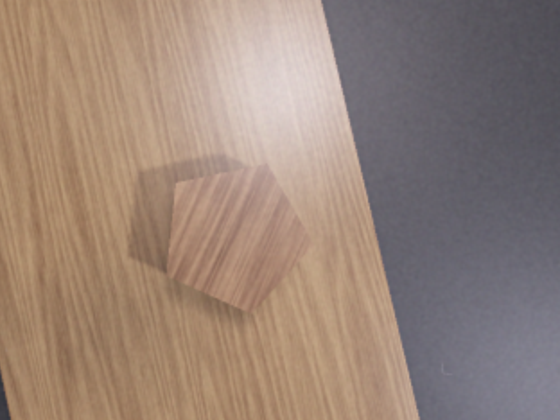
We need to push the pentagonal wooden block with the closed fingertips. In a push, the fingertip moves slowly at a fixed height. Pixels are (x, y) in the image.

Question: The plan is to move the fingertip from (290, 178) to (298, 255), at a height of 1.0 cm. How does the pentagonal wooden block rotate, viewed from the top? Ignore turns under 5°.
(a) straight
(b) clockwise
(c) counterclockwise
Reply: b

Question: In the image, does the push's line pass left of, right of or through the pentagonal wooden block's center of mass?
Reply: Right of it

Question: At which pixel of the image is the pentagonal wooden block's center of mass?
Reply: (234, 236)

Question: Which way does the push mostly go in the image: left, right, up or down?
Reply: down
